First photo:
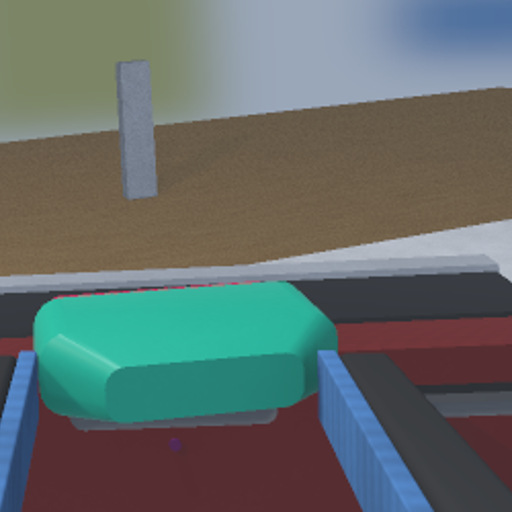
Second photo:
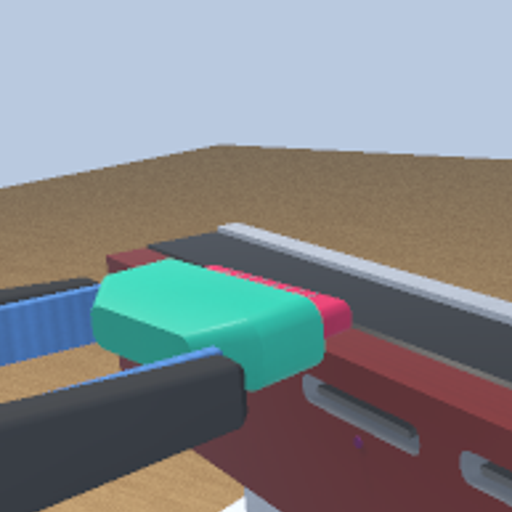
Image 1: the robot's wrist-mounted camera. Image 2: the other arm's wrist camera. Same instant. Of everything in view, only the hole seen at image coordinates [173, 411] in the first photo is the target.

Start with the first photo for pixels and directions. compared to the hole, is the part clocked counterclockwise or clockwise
clockwise
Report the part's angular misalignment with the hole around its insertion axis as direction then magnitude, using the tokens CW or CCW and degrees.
CW 2
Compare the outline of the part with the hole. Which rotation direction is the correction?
Counterclockwise
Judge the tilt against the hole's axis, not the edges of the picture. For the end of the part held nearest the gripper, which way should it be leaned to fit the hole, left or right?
left
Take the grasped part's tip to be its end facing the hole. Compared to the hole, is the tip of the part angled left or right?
Left.
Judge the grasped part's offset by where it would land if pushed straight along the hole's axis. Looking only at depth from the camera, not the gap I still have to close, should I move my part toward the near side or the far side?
Toward the far side.
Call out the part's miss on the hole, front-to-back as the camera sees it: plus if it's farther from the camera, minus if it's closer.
-23 mm
